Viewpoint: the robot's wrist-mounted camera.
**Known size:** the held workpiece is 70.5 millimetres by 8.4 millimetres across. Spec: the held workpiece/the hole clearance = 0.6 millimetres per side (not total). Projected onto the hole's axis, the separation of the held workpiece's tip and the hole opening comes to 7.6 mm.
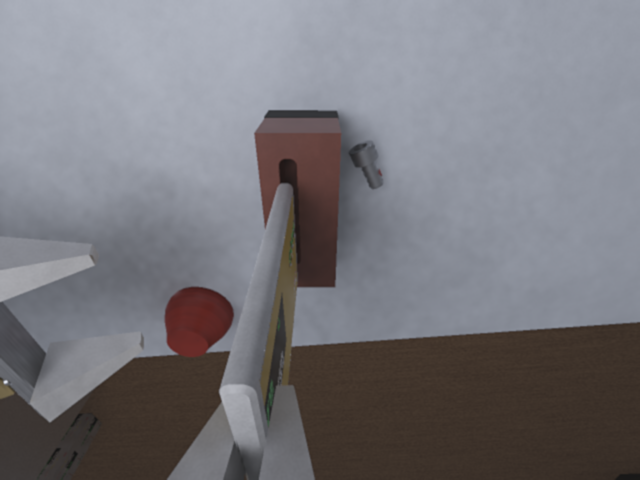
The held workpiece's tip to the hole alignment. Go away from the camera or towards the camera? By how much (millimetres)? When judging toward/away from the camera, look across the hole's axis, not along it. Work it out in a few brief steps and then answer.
Tip at (288, 237), hole at (290, 217)
Gap along the axis ≈ 7.6 mm
Pushed straight in, it lands at (289, 231)
Its miss has a component of 13.5 px away from the camera
Scale that way ≈ 1.41 px/mm
Offset = 13.5 / 1.41 = 9.6 mm
Final answer: towards, 9.6 mm
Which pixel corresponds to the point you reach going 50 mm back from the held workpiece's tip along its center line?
(279, 296)
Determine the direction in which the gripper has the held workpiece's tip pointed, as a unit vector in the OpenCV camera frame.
[0.00, -0.55, 0.84]
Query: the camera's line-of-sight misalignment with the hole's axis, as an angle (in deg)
30°
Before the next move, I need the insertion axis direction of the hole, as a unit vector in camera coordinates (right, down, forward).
[0.00, -0.55, 0.84]
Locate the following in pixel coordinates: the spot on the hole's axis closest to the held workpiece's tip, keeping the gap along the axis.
(289, 224)
